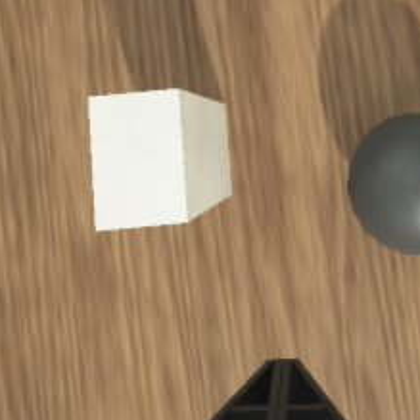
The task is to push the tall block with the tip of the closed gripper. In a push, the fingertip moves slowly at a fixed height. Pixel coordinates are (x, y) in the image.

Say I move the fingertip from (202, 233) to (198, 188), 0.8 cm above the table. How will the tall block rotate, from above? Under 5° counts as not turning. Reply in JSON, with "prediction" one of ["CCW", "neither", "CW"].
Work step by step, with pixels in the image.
In the image, it goes mostly up.
The center of mass is at (173, 154). Projected to the push's height, it's at (195, 152).
The push's line passes through the center of mass.
Pushing up, through the center of mass, slides it with almost no turn.
Answer: {"prediction": "neither"}
